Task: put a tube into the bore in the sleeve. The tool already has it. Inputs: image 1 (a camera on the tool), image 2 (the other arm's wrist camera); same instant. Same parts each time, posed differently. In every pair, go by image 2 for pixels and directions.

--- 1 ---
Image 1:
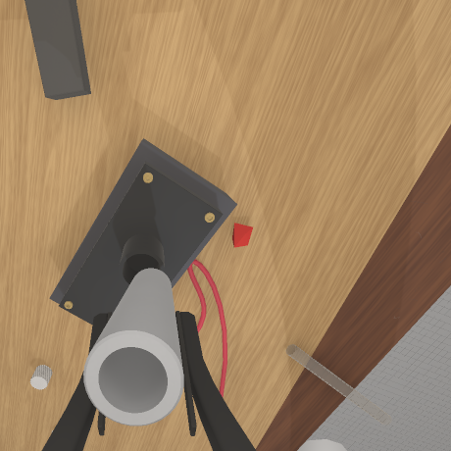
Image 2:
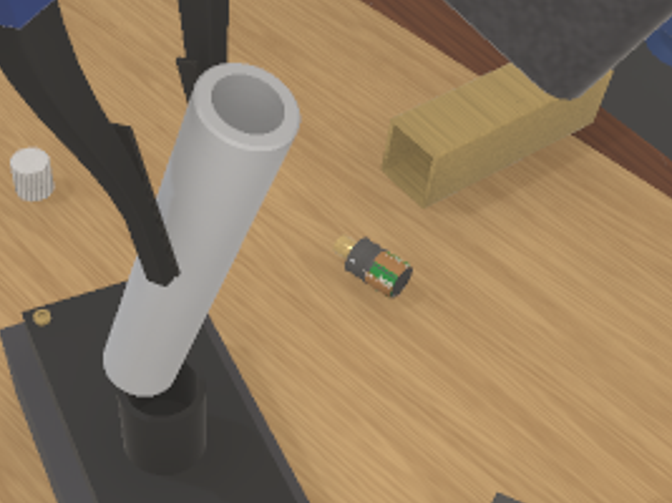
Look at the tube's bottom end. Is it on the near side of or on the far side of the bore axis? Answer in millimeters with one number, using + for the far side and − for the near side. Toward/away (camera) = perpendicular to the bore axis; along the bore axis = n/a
-2.7
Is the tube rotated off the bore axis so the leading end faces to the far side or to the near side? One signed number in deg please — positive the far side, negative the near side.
10
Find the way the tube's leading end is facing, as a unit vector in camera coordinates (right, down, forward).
[-0.27, 0.41, 0.87]

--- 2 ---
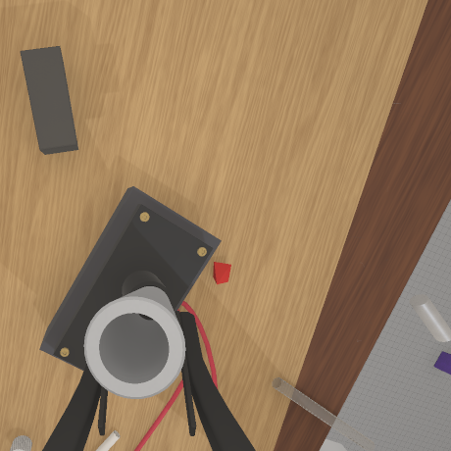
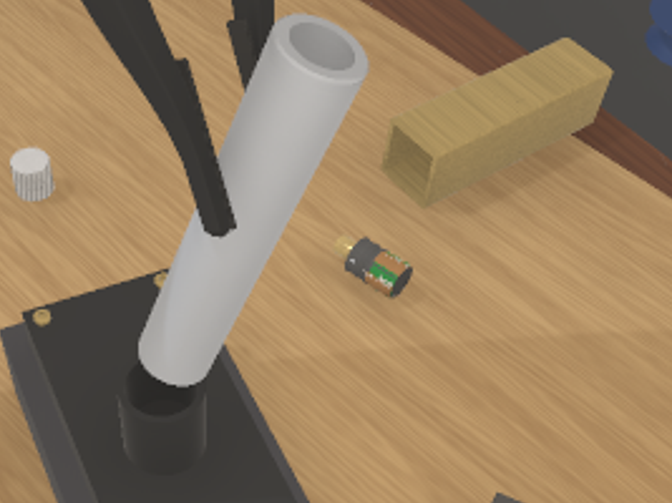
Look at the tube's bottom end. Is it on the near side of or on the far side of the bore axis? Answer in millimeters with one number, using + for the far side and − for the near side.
-0.5
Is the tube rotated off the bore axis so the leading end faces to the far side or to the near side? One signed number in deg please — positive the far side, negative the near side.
0
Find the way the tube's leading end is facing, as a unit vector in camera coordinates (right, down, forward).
[-0.33, 0.54, 0.77]

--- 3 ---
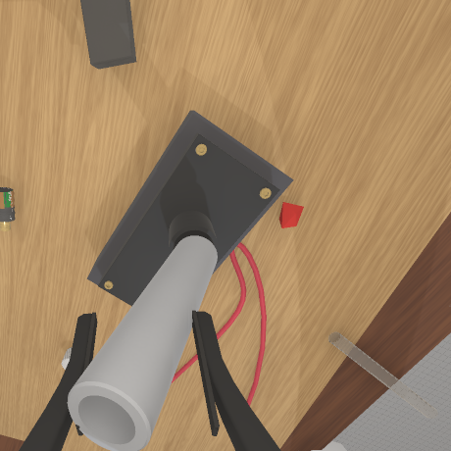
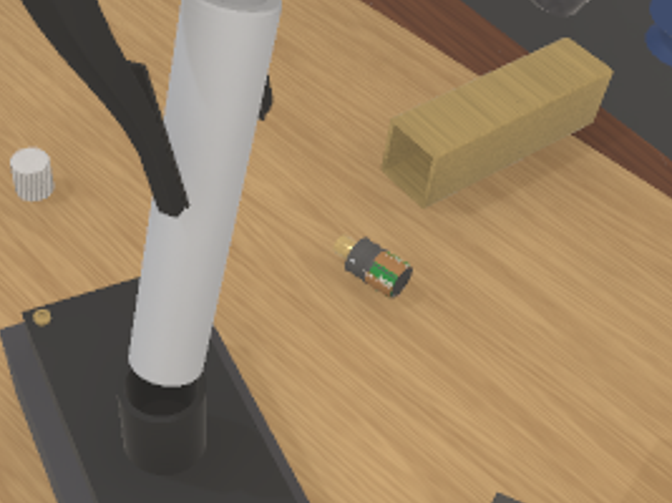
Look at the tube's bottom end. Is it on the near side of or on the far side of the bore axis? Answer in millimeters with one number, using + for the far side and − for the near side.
-1.3
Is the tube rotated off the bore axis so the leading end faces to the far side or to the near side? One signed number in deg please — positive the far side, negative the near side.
-11
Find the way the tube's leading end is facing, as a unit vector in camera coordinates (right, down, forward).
[-0.18, 0.70, 0.69]

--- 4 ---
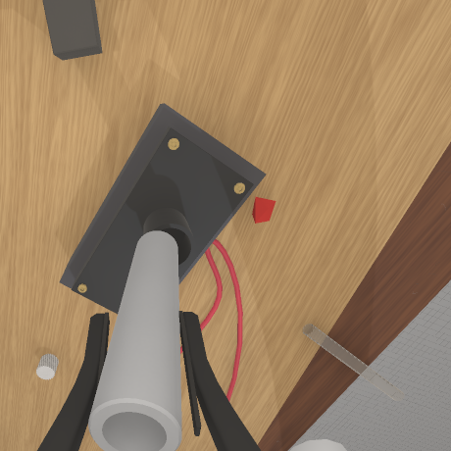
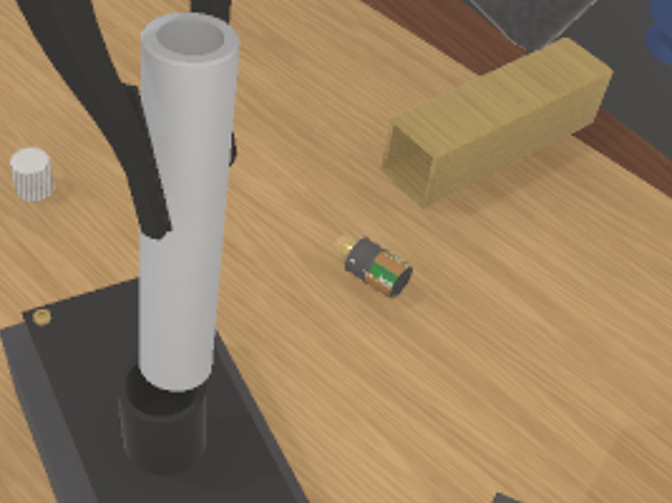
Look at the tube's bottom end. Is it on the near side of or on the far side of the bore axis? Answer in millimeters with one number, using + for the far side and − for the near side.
4.9
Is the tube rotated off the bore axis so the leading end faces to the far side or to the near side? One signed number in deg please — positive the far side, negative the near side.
-5
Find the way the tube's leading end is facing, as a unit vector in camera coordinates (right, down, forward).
[-0.07, 0.62, 0.78]

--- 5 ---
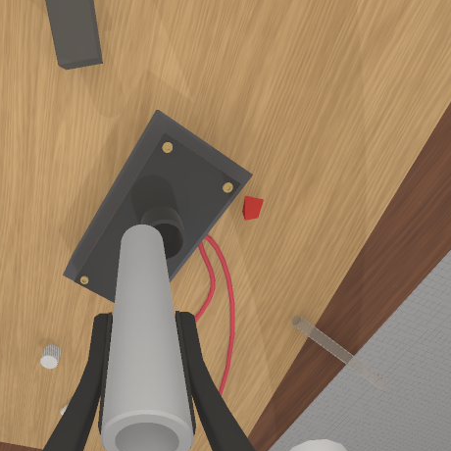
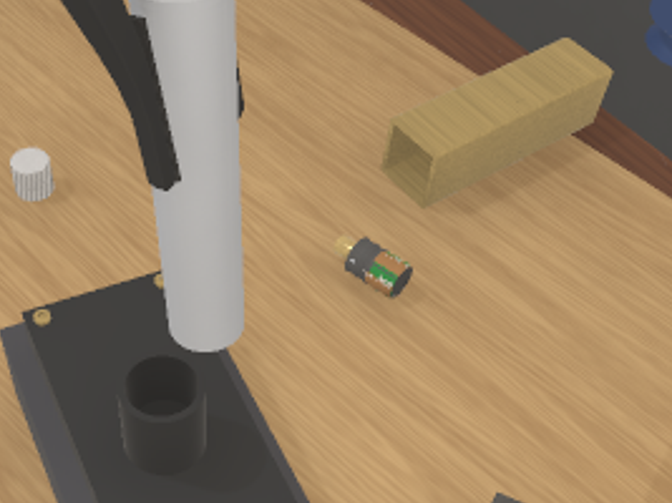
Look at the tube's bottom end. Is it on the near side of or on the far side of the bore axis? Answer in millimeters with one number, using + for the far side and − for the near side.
5.6
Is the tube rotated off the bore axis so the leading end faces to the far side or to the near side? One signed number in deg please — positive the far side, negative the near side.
-2
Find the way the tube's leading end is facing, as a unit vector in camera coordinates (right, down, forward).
[0.04, 0.58, 0.81]

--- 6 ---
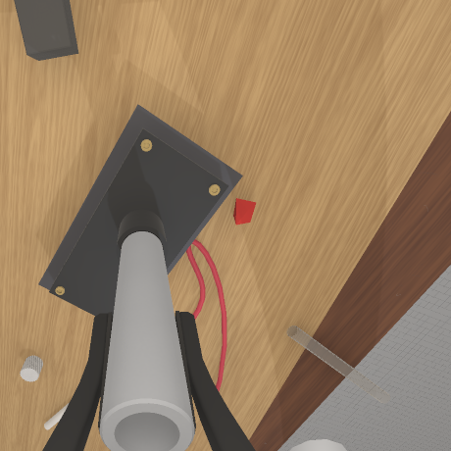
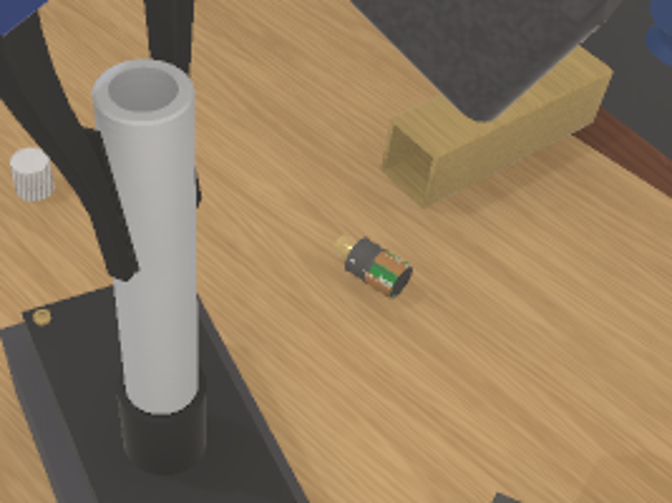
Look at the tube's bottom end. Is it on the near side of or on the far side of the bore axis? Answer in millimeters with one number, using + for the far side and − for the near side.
0.0
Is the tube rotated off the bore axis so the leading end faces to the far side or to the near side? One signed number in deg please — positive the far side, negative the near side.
0
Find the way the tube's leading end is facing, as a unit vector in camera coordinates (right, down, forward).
[-0.02, 0.56, 0.83]
